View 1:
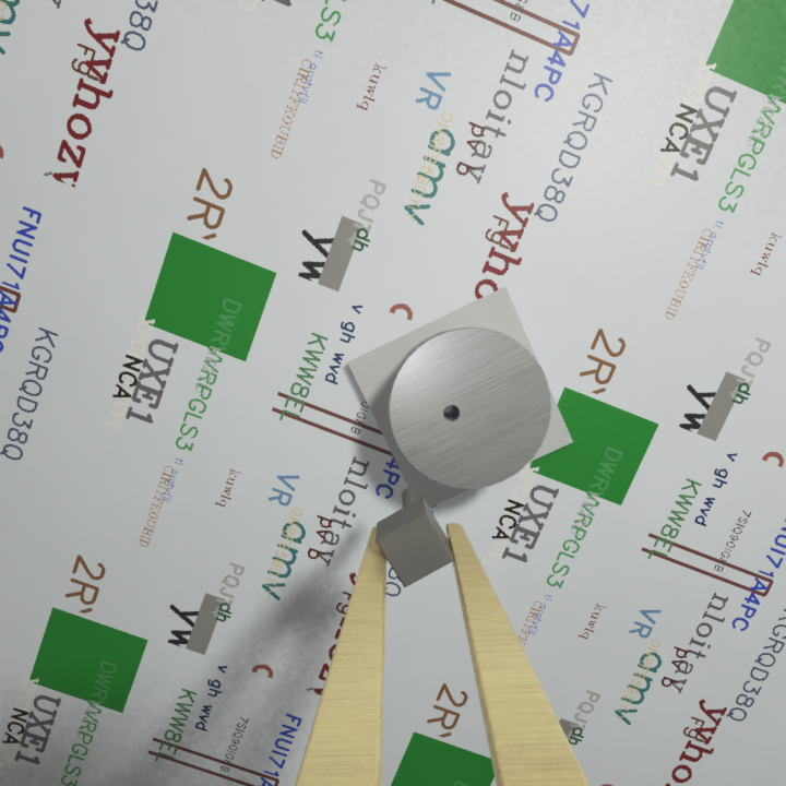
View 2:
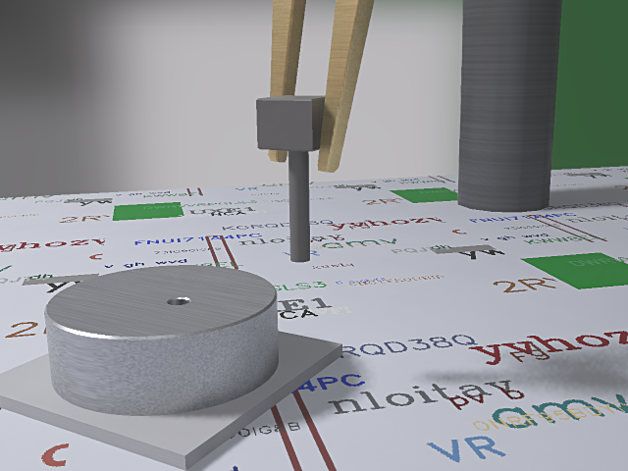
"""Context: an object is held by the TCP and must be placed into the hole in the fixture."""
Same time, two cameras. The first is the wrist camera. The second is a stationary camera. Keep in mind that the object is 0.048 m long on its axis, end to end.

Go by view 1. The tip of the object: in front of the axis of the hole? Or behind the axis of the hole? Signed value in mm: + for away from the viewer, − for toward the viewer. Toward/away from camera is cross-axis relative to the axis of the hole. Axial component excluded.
+23
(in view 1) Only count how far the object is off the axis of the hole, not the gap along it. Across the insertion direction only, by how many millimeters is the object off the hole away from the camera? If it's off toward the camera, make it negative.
+23 mm
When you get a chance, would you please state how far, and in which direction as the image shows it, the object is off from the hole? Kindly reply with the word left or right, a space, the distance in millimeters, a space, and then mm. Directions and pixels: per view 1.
left 28 mm
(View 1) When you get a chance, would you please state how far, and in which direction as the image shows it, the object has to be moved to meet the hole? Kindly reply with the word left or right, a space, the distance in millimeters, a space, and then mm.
right 28 mm
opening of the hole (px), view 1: (451, 413)
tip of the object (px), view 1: (408, 495)
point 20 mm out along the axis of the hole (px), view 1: (458, 422)
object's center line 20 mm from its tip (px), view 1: (411, 514)
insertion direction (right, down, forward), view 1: [-0.01, -0.12, 0.99]
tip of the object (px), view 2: (300, 259)
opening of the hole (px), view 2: (178, 301)
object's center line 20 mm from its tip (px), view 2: (299, 193)
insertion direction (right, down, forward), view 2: [0.01, 0.97, 0.24]
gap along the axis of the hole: 12 mm
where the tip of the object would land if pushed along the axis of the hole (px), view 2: (300, 297)
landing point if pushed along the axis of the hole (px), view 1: (407, 485)
